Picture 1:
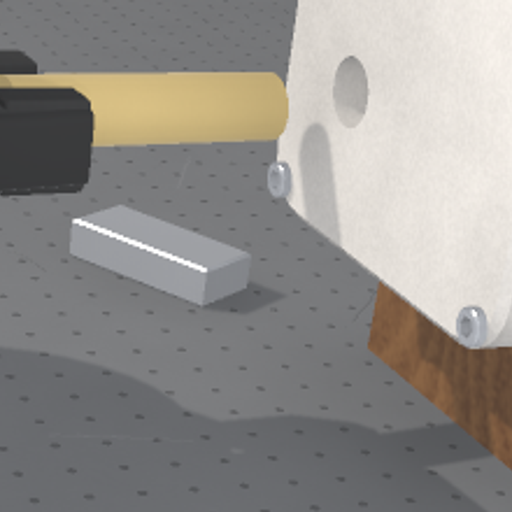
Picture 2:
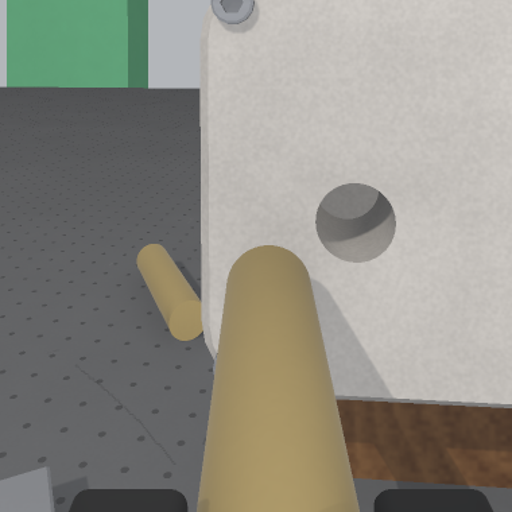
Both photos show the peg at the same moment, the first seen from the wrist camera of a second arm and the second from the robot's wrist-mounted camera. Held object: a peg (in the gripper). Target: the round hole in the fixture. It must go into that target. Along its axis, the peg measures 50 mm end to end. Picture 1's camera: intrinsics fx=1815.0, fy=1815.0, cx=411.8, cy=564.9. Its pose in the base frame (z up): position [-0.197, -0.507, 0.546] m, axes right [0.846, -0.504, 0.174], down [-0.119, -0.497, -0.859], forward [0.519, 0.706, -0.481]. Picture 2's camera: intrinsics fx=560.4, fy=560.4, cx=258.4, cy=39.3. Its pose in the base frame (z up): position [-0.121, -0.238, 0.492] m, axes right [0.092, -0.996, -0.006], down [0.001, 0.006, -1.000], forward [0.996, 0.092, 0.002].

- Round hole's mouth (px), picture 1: [350, 92]
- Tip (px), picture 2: [268, 287]
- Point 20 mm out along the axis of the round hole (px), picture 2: [369, 280]
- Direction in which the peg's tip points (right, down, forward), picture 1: [0.80, -0.17, 0.58]
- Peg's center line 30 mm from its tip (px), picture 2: [275, 447]
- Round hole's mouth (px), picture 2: [355, 222]
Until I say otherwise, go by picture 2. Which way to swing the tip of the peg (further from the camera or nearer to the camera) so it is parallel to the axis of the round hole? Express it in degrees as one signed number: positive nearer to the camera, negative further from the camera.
0
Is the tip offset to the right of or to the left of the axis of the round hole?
Left
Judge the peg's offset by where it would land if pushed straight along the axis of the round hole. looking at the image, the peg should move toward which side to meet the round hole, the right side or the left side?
the right side
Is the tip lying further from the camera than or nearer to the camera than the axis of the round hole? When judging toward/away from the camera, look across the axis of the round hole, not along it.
Further
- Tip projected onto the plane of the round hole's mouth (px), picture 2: [272, 264]
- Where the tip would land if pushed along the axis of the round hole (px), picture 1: [310, 106]
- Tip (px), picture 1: [270, 106]
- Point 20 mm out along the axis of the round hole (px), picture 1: [244, 90]
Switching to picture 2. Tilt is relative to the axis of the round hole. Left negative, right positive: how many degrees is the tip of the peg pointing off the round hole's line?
-5°
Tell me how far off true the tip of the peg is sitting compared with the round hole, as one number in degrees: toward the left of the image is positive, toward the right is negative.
5°
